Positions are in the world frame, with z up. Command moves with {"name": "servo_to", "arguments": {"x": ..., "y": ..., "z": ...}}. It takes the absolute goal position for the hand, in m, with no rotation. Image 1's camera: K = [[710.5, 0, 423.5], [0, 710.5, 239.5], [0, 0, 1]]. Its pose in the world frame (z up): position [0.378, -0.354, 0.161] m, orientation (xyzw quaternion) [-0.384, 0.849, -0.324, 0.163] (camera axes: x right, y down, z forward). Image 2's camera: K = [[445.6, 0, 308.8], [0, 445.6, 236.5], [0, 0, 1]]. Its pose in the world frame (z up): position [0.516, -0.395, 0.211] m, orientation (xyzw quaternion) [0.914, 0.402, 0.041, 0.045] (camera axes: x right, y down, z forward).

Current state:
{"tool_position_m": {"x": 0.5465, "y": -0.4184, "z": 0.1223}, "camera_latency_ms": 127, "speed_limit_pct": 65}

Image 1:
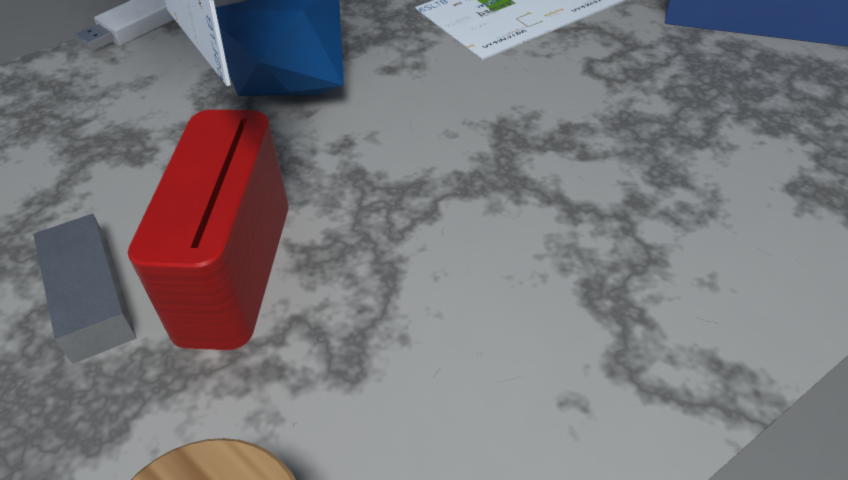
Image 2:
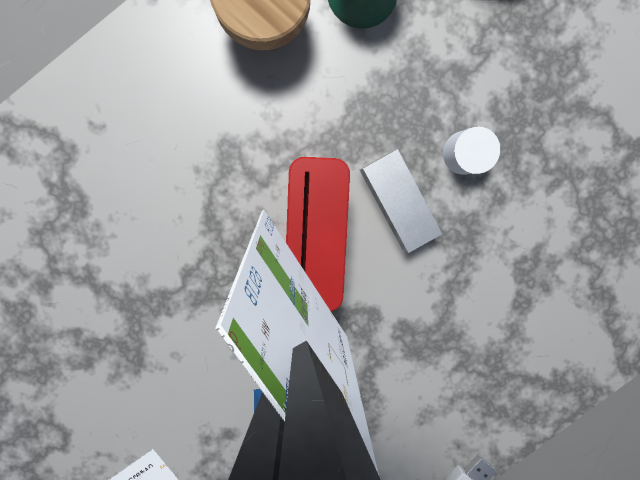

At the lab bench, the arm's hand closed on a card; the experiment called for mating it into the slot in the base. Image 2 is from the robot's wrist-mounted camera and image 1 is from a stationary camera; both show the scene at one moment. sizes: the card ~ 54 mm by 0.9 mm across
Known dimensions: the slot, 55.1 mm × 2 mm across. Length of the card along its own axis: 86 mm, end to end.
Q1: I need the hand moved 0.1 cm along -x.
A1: {"name": "servo_to", "arguments": {"x": 0.5455, "y": -0.4184, "z": 0.1223}}
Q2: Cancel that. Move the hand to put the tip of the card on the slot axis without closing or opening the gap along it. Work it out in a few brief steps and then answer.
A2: Now at {"x": 0.5465, "y": -0.4184, "z": 0.1223}
Move by {"x": -0.0064, "y": 0.0065, "z": 0.0000}
x: 0.5465 - 0.0064 = 0.5401
y: -0.4184 + 0.0065 = -0.4119
z: 0.1223 + 0.0000 = 0.1223
Answer: {"name": "servo_to", "arguments": {"x": 0.5401, "y": -0.4119, "z": 0.1223}}
